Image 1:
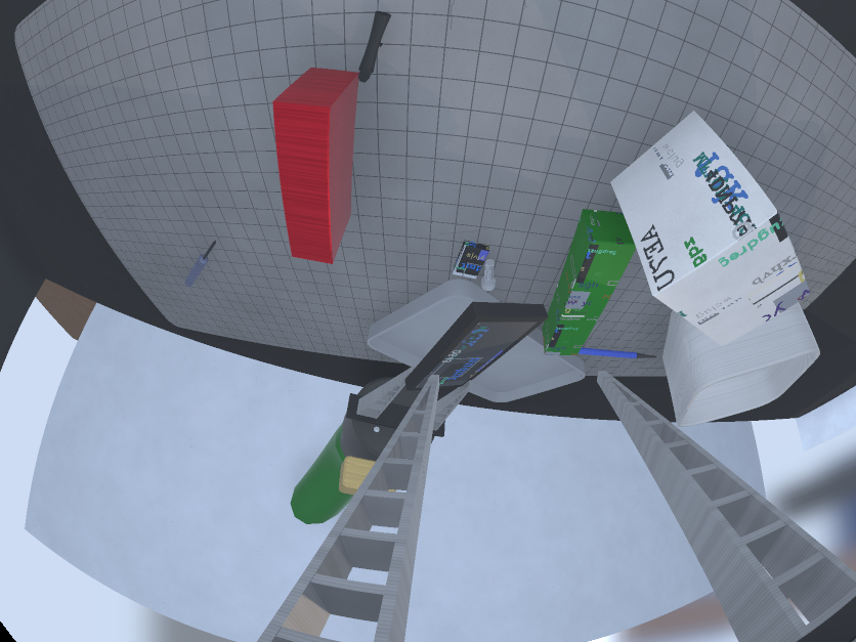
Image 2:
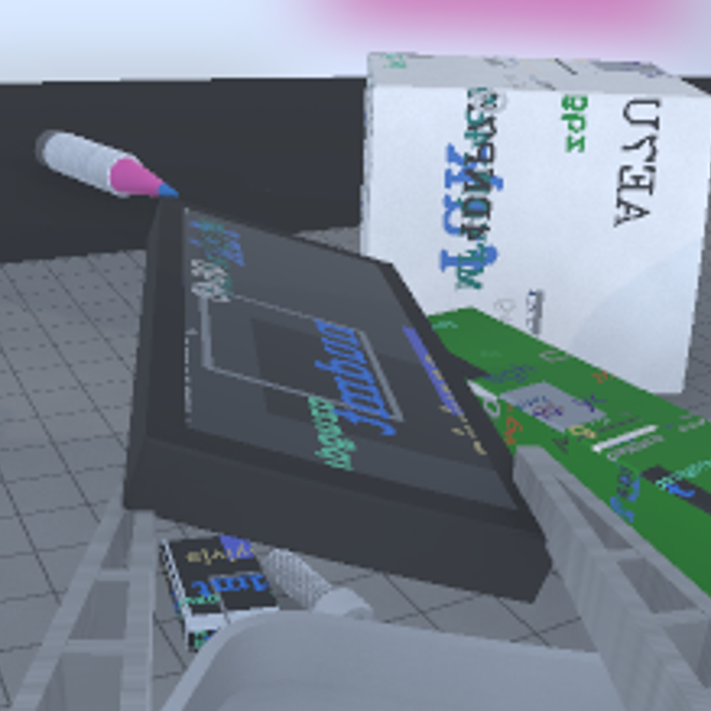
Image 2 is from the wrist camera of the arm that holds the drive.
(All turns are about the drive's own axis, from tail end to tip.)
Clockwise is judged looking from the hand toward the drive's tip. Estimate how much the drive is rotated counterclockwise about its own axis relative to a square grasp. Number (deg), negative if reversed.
-17.1

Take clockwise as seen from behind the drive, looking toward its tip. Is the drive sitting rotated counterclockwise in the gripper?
No

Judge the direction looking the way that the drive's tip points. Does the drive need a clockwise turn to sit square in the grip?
No

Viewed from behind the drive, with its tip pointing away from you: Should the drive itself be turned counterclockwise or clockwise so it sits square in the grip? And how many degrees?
Counterclockwise, 17.1°
